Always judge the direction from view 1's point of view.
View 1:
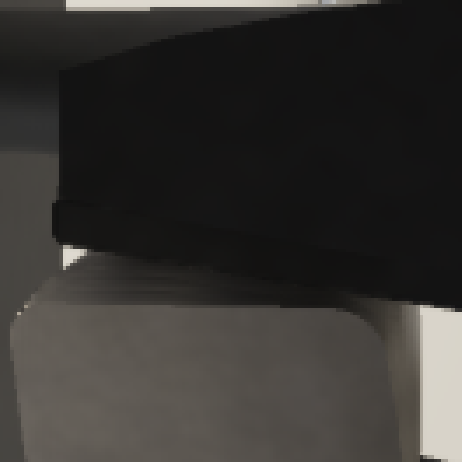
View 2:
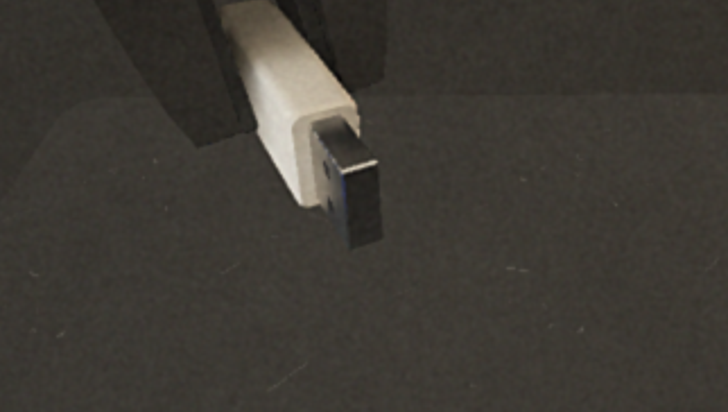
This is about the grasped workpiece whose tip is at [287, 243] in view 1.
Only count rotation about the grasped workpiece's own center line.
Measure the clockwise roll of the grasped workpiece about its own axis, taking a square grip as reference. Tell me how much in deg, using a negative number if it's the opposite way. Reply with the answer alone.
-7

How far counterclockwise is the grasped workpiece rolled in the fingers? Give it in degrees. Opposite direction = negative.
7
